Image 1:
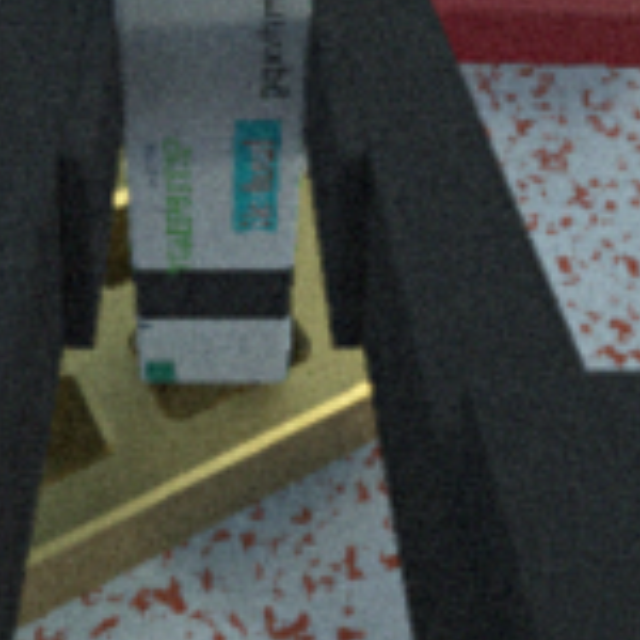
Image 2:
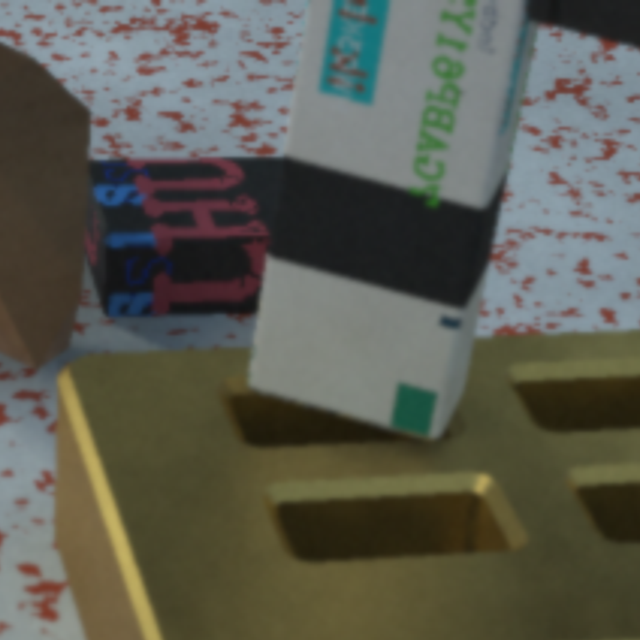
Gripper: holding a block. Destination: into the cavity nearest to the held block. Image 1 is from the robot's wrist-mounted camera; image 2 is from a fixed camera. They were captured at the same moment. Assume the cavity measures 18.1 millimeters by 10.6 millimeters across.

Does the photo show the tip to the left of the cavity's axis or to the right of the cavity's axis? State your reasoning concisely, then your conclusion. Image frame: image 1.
Tip at [213, 347], cavity at [220, 344]
Gap along the axis ≈ 1.0 mm
Pushed straight in, it lands at [212, 351]
Its miss has a component of 6.5 px to the left
Scale that way ≈ 8.29 px/mm
Offset = 6.5 / 8.29 = 0.8 mm
=> left
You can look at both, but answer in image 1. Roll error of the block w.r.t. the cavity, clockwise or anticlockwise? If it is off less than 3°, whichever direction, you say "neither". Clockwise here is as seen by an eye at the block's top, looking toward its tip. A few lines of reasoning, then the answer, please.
Across its tip, its midline runs from [148, 347] to [278, 347]
Matched to the cavity, that would run from [155, 376] to [269, 319]
So it's rolled about 29° clockwise
=> clockwise
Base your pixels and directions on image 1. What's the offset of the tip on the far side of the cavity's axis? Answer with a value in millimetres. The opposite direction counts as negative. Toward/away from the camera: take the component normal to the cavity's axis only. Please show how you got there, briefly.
Image 1: tip at [213, 347], cavity at [220, 344]
Image 2: tip at [355, 394], cavity at [340, 407]
Let g be the gap along the axis, d the offset away from image 1's camera, and s the offset to the right in image 1
s ≈ -0.8 mm
In image 1 it looks -0.5 mm out along the axis: 0.5 g + 0.87 d = -0.5
In image 2 it looks 1.2 mm out along the axis: 0.88 g - 0.44 d + 0.18 s = 1.2
Solving: g = 1.0 mm, d = -1.1 mm
=> -1.1
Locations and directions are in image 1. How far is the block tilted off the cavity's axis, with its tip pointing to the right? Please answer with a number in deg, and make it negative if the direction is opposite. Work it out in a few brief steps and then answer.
Tip at [213, 347]
50 mm back along its center line: [213, 55]
If it were straight, that would be at [260, 71]
The difference has a component of 49.6 px to the left
At about 10.5 px/mm, that's 49.6 / 10.5 = 4.7 mm
Its top leans asin(4.7 / 50) = 5° that way, so its tip points to the right
=> +5
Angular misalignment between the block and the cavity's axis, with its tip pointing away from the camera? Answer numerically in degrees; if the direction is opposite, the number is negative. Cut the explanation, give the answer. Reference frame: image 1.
-1
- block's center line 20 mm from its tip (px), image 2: [392, 189]
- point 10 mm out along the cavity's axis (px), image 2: [349, 303]
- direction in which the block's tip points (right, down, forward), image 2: [-0.15, 0.78, 0.60]
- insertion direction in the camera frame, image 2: [-0.07, 0.83, 0.56]
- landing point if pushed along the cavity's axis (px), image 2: [354, 404]
